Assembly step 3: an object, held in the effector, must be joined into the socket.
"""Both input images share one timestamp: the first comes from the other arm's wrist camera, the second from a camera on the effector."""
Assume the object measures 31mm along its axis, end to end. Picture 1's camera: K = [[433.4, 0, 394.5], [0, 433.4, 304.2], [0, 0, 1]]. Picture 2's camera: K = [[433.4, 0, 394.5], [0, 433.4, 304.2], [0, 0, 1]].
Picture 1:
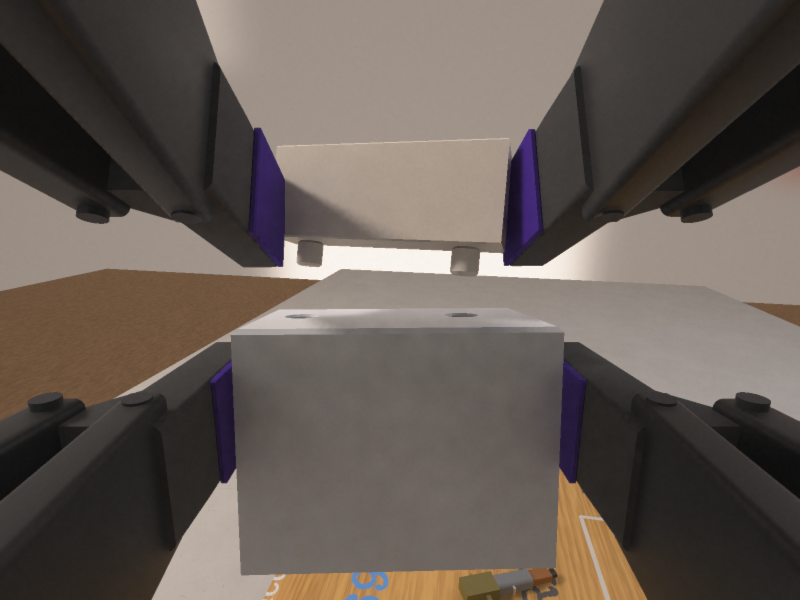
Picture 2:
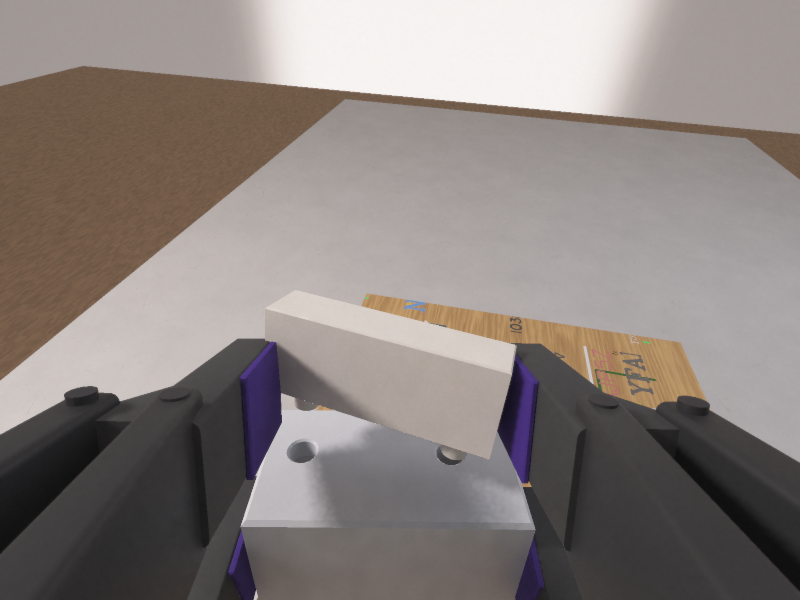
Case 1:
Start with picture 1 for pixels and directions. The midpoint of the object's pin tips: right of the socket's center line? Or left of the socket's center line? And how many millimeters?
0 mm

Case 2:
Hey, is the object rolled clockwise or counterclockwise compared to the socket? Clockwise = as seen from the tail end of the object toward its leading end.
Clockwise

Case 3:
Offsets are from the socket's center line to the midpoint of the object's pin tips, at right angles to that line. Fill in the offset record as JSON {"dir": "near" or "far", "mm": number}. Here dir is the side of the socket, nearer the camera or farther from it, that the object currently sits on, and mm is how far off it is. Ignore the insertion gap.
{"dir": "near", "mm": 2}

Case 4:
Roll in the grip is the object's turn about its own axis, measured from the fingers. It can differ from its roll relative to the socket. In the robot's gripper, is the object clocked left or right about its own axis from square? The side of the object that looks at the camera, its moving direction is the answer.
Left

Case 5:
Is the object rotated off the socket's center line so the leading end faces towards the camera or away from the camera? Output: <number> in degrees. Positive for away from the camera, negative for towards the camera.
-6

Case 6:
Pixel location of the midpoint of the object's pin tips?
[382, 270]

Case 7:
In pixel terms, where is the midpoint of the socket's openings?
[382, 315]

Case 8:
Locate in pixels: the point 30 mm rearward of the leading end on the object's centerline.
[392, 155]

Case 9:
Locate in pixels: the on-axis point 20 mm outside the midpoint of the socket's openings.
[381, 240]

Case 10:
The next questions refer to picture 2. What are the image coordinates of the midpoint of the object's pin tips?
[376, 427]

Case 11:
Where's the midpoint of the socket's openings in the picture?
[376, 451]

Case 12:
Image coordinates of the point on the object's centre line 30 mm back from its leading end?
[389, 328]

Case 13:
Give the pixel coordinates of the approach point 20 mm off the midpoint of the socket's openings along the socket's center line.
[376, 398]

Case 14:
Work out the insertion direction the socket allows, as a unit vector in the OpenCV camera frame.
[-0.02, 0.87, 0.50]

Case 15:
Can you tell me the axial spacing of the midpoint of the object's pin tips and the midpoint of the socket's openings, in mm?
12 mm

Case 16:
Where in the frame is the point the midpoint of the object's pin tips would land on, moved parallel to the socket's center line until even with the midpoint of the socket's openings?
[376, 458]

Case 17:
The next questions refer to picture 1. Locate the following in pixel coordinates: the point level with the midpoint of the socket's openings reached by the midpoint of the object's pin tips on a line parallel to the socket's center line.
[382, 316]

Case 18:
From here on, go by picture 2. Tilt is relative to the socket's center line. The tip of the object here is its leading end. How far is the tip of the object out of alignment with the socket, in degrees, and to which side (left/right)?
5 degrees, left

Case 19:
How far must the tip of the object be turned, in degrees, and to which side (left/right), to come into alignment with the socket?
5 degrees, right
